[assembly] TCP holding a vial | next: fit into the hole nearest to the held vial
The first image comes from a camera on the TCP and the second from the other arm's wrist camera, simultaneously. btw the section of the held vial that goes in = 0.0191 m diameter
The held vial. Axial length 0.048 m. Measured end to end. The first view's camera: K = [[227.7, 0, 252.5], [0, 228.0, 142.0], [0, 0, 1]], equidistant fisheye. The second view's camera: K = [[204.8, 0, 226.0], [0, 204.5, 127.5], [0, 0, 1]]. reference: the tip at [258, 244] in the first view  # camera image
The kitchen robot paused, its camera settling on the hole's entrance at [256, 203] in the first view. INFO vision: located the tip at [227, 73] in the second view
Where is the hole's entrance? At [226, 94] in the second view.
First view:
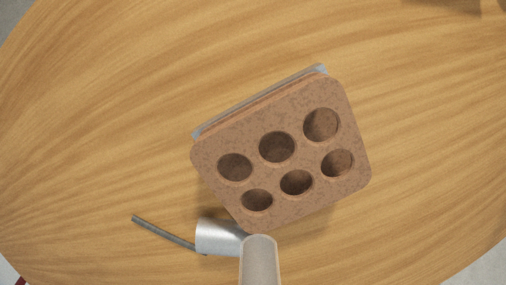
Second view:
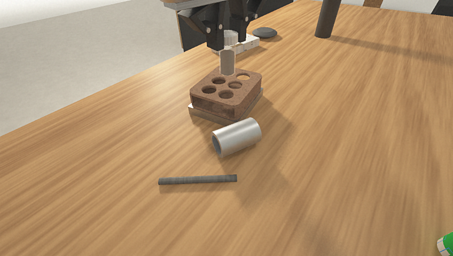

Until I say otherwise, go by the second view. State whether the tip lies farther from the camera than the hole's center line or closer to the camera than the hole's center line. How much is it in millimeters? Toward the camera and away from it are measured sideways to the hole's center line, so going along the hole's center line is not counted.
closer, 2.2 mm
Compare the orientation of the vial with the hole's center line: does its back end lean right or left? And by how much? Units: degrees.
right, 1°
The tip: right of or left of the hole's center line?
right
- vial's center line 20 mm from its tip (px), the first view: [259, 275]
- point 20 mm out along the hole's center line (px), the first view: [257, 225]
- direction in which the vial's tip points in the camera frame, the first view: [0.00, -0.41, 0.91]
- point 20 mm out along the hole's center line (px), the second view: [225, 81]
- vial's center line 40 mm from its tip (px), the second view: [227, 40]
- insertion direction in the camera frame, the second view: [0.02, 0.73, 0.68]
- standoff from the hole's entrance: 32.0 mm
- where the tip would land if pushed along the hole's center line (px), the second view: [227, 94]
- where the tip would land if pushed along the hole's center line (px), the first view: [258, 206]
